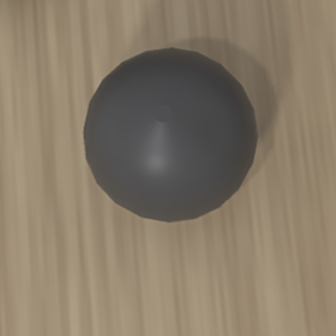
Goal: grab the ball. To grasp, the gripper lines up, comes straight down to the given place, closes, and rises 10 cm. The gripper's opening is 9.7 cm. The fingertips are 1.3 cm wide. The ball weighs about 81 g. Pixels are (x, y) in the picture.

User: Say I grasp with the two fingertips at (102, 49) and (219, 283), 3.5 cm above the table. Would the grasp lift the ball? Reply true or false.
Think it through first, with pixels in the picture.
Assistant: Way in: clear.
The fingers overlap it by 2.9 cm from their tips.
Width at the pads: 6.1 cm
Once gripped, the pads press on it about 15° from head-on.
Weight: about 81 g
Center of mass: (170, 135), 0.8 cm horizontally from the middle of where it's gripped
The pads can hold that.
Answer: true
